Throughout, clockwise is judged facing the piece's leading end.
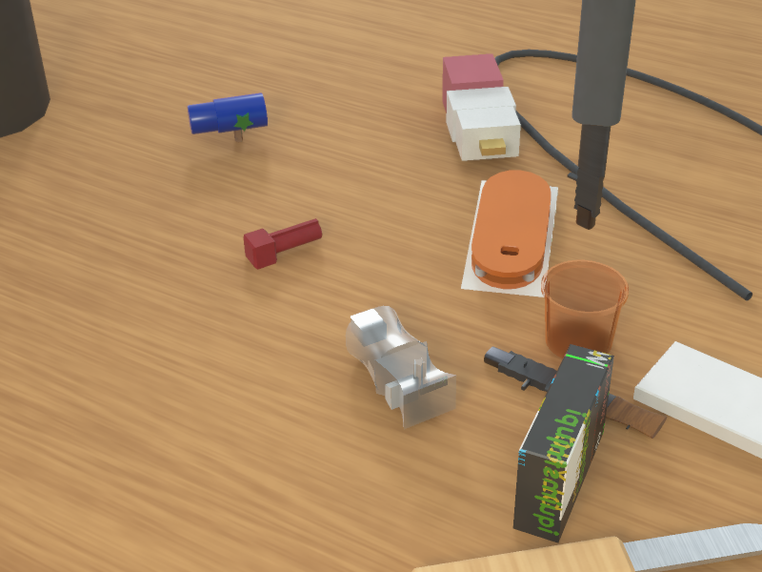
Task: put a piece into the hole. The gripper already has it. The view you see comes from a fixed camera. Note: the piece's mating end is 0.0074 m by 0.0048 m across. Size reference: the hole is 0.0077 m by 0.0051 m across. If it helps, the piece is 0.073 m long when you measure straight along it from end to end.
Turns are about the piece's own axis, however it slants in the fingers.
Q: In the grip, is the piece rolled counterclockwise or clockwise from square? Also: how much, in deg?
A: 29° counterclockwise
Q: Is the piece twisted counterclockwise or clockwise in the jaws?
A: Counterclockwise
